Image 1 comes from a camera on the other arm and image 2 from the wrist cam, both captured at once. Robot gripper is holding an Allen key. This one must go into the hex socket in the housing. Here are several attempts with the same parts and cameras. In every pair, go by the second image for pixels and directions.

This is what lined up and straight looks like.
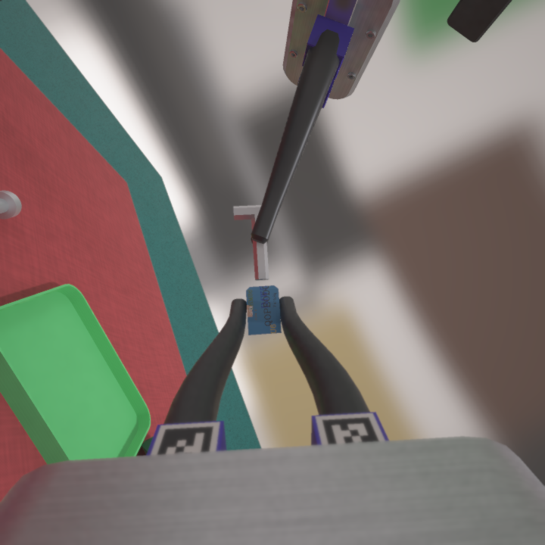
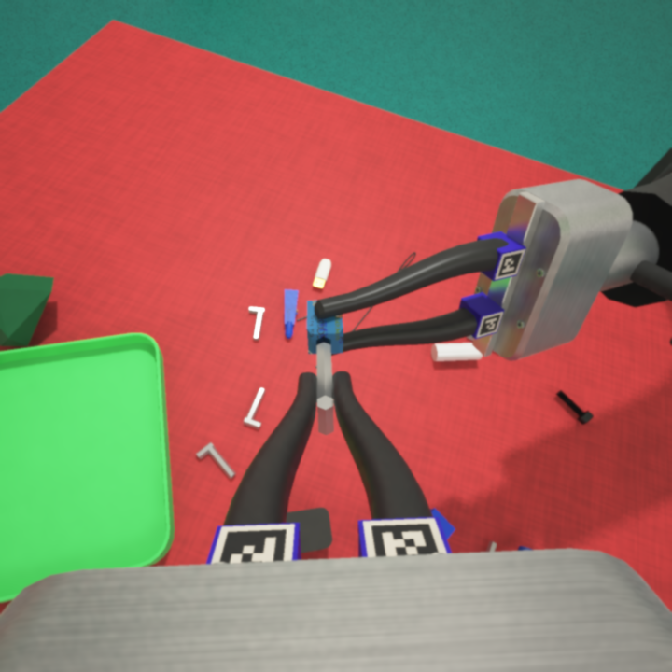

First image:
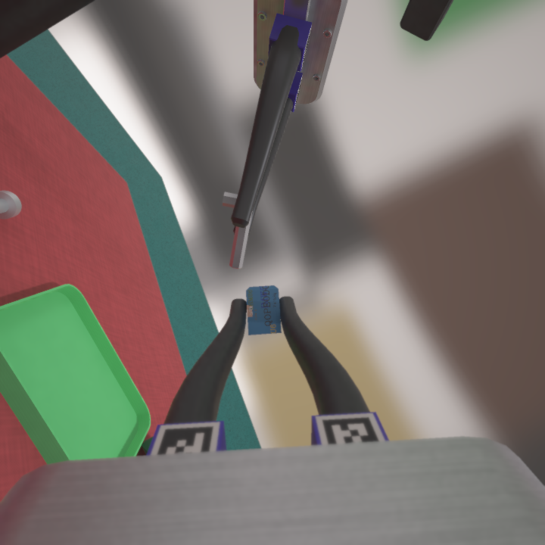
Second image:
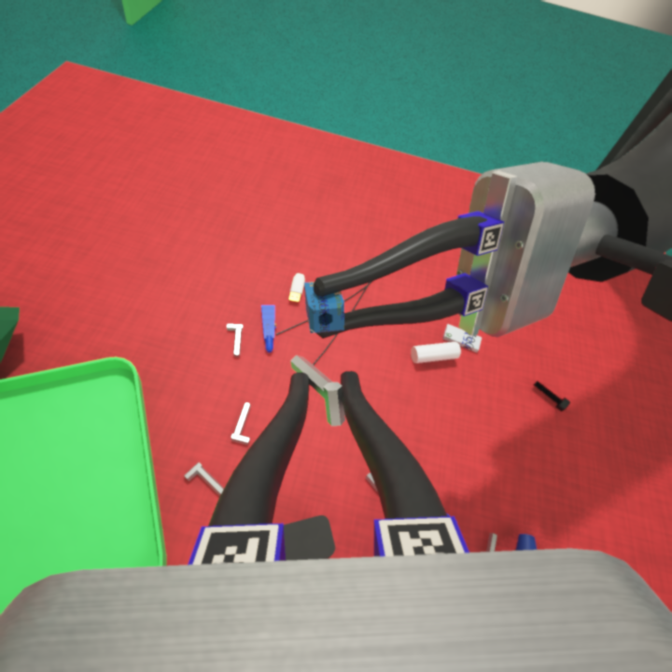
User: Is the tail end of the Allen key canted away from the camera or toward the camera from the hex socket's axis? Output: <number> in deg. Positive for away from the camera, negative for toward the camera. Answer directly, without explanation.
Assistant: -12

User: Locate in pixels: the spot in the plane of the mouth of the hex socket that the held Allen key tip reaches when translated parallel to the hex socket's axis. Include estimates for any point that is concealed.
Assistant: (294, 345)

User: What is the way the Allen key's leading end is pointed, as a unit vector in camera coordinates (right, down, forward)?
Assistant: [-0.47, -0.31, 0.83]

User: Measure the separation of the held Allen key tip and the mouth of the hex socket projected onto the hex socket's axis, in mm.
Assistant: 12.4 mm

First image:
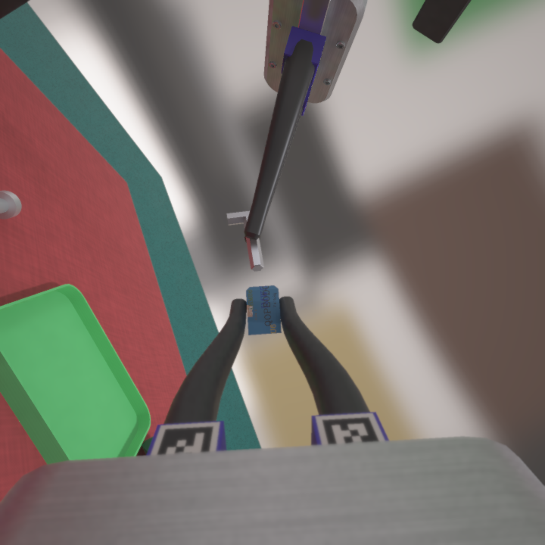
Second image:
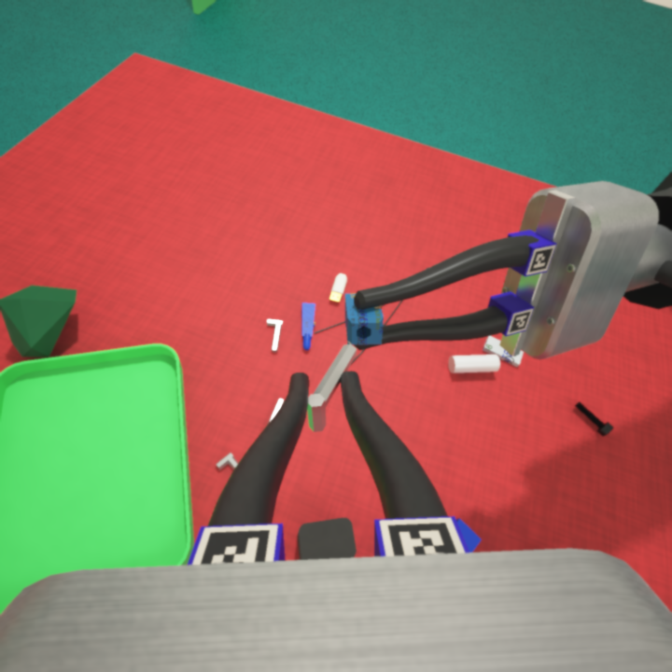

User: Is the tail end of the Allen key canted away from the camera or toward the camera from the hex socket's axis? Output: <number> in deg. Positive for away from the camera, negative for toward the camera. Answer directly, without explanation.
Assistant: 1

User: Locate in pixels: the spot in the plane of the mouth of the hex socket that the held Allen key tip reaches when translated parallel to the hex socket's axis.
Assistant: (349, 335)

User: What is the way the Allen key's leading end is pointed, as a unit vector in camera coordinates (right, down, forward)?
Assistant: [0.40, -0.61, 0.68]

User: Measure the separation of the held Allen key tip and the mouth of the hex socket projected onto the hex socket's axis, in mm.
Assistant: 10.1 mm

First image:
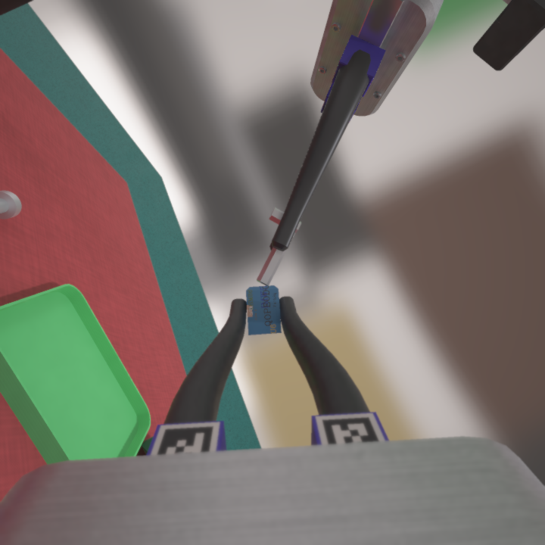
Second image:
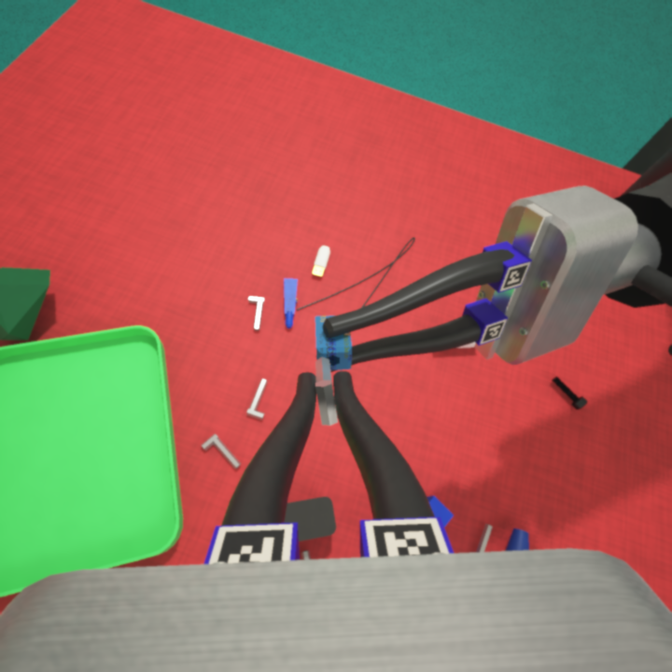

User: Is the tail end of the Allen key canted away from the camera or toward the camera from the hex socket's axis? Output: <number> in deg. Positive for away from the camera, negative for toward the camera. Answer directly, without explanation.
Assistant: -31

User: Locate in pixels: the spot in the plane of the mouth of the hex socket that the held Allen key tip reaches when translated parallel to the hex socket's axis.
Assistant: (322, 361)

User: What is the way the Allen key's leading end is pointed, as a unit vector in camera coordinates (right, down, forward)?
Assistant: [-0.05, -0.25, 0.97]

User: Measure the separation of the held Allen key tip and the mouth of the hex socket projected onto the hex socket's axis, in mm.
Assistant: 1.8 mm

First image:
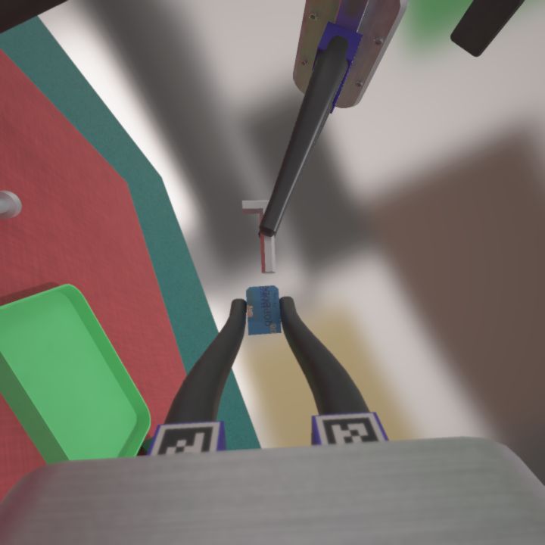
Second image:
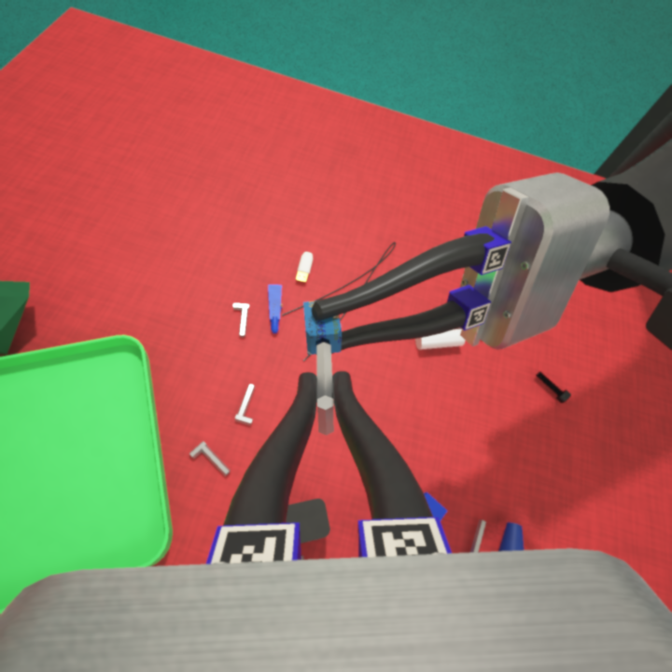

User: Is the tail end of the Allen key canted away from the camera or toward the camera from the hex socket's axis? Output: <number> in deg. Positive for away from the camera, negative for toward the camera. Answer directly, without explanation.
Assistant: -2

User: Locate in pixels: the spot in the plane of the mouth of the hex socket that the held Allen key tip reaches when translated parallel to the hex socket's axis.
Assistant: (322, 337)

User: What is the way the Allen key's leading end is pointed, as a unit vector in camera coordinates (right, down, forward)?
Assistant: [-0.04, -0.65, 0.76]

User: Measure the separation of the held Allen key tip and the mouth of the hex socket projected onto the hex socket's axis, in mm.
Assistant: 6.7 mm

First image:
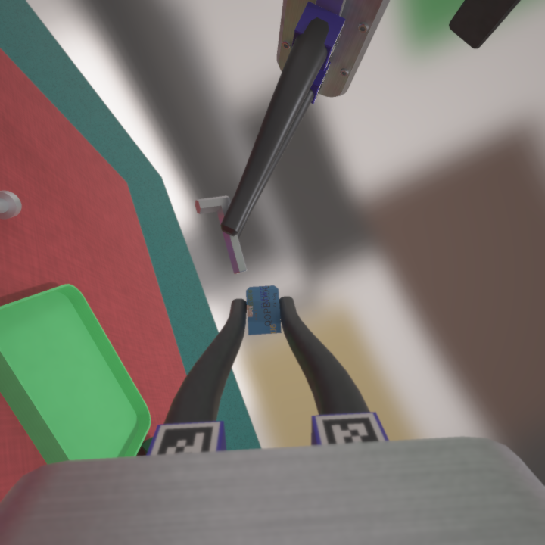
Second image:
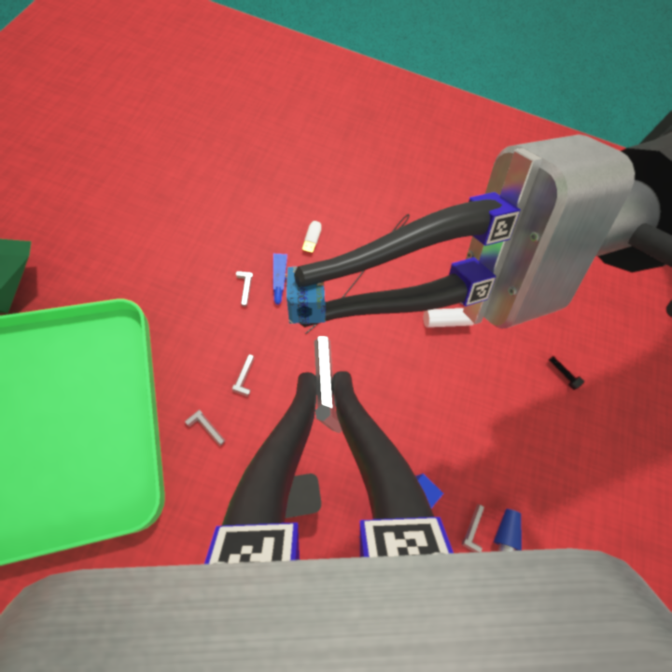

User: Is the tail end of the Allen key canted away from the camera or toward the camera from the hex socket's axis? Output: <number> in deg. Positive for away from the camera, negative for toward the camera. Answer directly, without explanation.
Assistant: 12

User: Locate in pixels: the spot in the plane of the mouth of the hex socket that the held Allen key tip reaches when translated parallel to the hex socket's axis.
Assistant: (321, 328)

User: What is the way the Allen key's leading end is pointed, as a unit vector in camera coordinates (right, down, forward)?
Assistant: [-0.07, -0.84, 0.54]

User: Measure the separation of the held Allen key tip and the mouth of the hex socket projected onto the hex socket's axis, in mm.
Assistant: 7.4 mm
